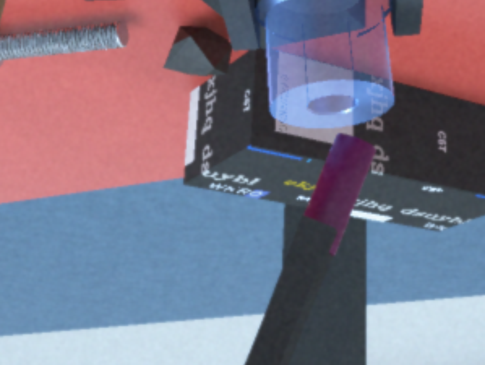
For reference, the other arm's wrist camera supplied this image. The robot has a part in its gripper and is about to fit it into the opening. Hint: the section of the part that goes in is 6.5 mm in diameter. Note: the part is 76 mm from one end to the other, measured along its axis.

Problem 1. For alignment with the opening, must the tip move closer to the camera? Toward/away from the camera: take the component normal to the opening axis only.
yes

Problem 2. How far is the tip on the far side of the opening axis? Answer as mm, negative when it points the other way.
3.3
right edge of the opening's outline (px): [356, 103]
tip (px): [356, 141]

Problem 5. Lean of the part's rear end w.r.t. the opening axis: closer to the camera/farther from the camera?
farther

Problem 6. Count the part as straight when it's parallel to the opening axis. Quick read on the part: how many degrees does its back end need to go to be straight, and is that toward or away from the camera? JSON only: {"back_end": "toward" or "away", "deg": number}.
{"back_end": "toward", "deg": 9.0}
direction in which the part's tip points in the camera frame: [0.37, -0.88, 0.31]

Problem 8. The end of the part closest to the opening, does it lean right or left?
It leans right.

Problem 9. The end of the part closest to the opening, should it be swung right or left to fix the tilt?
It should be swung left.
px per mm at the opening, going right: 6.6
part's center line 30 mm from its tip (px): [278, 335]
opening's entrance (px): [332, 105]
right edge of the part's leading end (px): [376, 149]

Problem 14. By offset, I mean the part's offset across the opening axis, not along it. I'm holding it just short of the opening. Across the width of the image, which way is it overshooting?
To the right.

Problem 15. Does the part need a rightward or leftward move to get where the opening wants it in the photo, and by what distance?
Leftward, 3.2 mm
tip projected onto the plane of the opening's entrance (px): [353, 111]
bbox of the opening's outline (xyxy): [308, 95, 356, 114]
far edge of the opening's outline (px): [333, 114]
